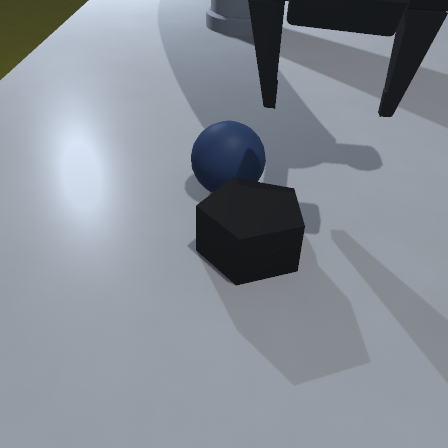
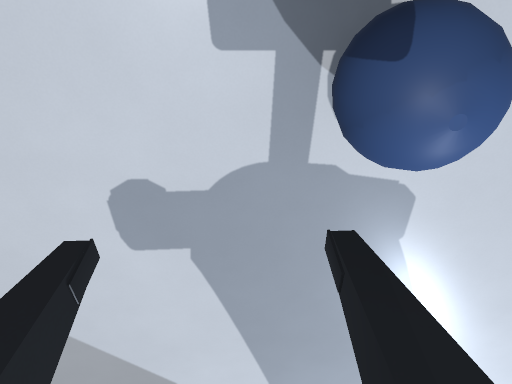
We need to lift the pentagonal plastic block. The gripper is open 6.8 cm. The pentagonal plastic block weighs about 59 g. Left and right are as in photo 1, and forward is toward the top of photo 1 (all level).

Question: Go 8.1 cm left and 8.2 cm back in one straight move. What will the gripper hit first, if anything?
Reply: The ball
